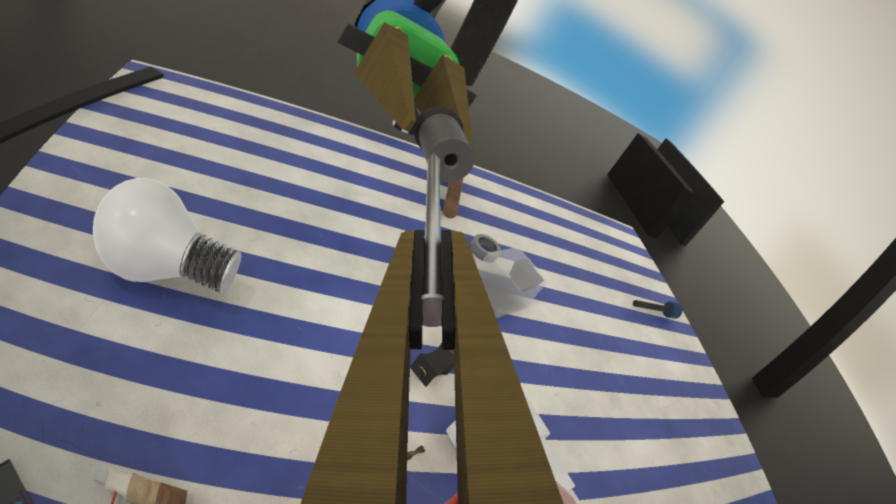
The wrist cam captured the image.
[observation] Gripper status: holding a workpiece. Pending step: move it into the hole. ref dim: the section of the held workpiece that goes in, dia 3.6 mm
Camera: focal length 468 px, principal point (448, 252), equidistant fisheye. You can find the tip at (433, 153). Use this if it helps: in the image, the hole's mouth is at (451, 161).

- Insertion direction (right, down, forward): [-0.17, -0.60, 0.78]
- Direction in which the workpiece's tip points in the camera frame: [-0.02, -0.61, 0.79]

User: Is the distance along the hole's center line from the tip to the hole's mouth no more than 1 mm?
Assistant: No
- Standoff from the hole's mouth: 10 mm
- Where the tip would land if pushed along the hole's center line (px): (429, 140)

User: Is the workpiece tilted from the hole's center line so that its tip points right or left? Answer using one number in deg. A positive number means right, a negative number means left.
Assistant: 8.3

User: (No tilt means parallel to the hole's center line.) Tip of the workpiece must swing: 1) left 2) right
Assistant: 1

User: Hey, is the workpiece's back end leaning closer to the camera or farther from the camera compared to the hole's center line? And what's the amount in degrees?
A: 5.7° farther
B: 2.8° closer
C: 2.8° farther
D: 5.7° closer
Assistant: B

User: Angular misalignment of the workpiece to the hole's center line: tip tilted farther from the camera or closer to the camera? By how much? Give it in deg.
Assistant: 2.8° farther

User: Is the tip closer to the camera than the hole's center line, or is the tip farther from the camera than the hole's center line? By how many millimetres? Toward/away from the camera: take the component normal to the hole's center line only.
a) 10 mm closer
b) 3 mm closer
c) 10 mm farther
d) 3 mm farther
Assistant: a

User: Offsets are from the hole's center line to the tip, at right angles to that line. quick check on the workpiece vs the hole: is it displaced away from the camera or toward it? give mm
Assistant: toward the camera, 10 mm
